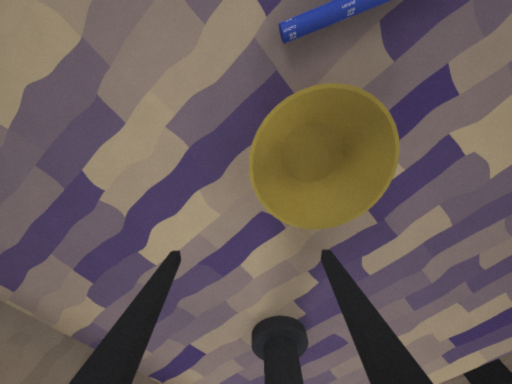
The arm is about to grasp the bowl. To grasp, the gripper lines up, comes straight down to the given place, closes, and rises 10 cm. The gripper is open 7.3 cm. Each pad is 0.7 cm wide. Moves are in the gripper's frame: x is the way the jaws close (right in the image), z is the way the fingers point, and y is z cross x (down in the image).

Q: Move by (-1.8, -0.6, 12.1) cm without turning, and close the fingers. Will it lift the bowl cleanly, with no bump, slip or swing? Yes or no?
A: No

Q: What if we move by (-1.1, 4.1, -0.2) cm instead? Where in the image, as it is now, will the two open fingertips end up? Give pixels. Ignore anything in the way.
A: (170, 314) and (295, 312)
